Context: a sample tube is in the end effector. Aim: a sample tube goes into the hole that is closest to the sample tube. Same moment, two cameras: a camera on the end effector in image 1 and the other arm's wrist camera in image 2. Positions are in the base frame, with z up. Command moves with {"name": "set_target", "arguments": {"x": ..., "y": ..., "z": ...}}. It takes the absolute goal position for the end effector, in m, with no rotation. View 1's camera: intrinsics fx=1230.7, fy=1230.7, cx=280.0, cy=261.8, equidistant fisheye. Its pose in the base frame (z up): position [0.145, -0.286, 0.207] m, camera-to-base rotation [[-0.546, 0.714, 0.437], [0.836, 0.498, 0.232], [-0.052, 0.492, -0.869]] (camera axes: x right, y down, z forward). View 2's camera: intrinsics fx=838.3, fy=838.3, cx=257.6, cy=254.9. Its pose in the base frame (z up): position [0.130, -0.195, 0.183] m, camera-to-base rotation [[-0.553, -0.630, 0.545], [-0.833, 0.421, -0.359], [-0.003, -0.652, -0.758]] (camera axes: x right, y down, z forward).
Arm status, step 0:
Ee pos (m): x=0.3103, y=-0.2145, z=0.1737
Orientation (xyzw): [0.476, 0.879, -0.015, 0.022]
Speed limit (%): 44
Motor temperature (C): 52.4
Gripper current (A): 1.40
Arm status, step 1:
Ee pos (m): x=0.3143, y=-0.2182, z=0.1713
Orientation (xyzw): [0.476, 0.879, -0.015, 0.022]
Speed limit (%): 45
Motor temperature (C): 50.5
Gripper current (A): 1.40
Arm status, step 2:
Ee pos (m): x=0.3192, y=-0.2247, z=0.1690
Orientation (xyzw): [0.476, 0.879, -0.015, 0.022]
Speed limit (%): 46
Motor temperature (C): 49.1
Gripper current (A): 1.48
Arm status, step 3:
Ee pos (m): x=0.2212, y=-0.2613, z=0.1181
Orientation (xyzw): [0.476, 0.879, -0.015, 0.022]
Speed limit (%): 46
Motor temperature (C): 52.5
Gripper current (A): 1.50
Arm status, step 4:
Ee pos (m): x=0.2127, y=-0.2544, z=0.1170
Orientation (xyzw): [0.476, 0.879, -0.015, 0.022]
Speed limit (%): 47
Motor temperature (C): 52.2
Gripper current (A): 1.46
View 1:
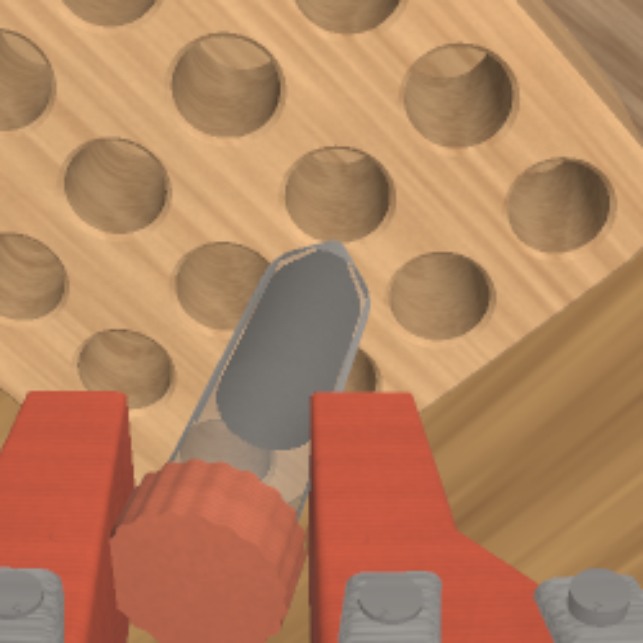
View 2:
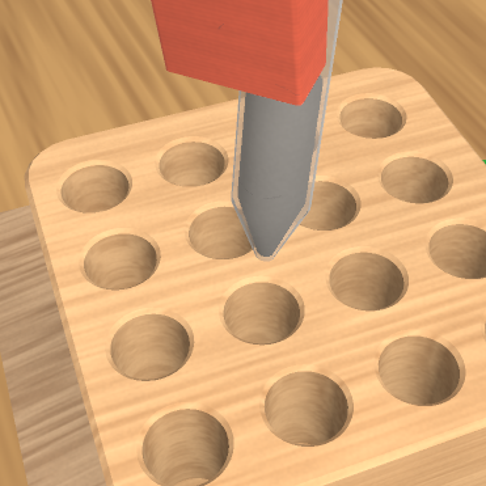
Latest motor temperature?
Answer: 52.2 C
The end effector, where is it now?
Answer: x=0.2127, y=-0.2544, z=0.1170
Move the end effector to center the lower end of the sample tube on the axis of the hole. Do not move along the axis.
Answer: {"name": "set_target", "arguments": {"x": 0.2130, "y": -0.2539, "z": 0.1170}}
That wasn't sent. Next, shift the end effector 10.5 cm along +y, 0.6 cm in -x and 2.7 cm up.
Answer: {"name": "set_target", "arguments": {"x": 0.2067, "y": -0.1494, "z": 0.1440}}
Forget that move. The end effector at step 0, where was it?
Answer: x=0.3103, y=-0.2145, z=0.1737
